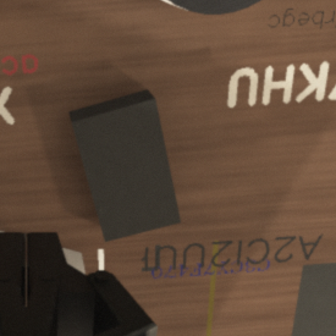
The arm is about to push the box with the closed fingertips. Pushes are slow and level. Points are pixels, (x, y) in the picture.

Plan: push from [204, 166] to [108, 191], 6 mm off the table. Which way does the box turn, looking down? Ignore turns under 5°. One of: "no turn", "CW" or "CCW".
CW
